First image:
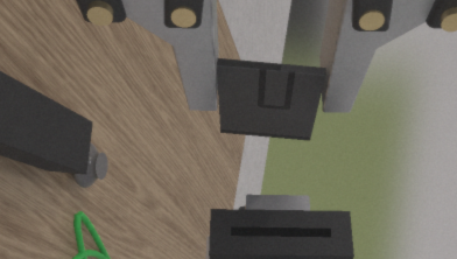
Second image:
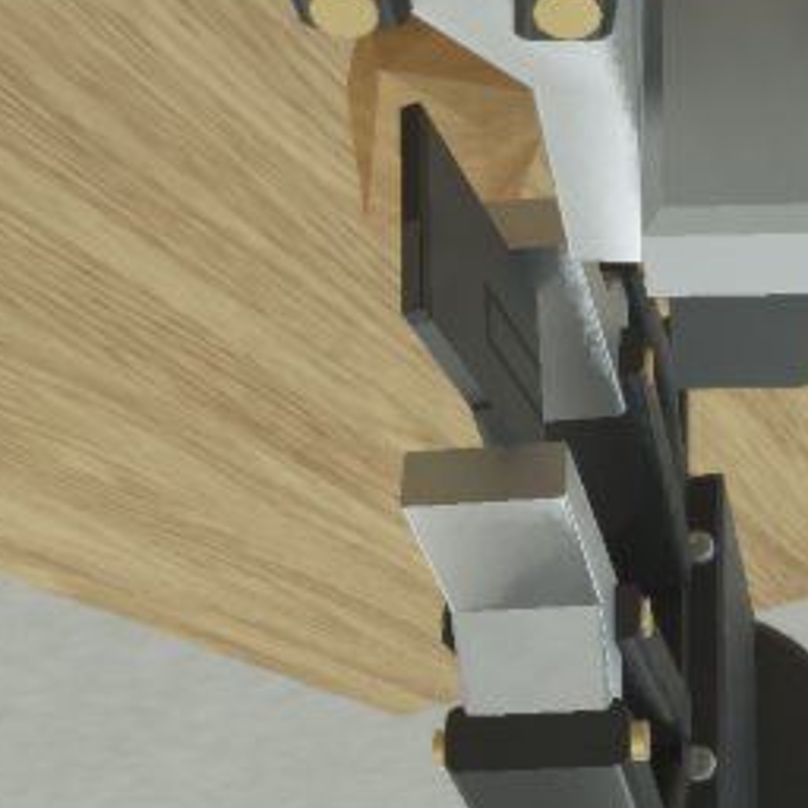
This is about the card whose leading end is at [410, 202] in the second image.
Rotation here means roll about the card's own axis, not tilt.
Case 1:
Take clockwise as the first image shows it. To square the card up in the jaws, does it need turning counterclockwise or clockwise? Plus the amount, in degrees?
4.8 deg counterclockwise
